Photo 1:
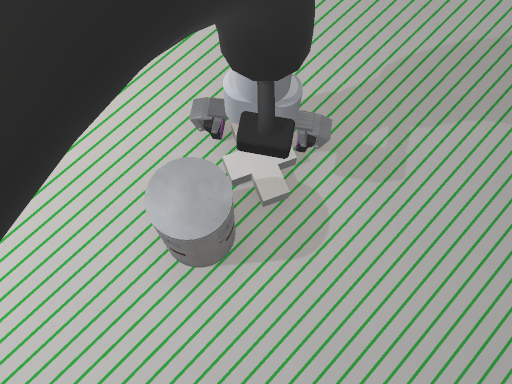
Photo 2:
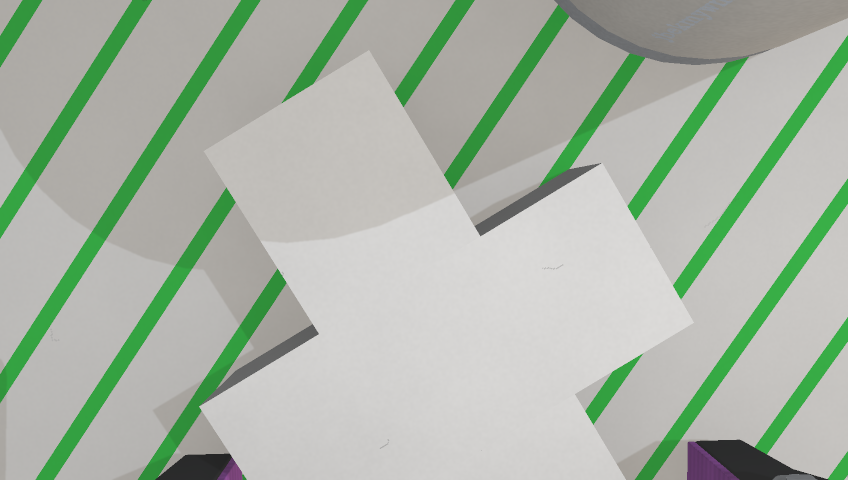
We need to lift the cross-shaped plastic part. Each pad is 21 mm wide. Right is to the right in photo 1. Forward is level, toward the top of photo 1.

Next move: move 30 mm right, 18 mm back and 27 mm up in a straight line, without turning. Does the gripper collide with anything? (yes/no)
yes
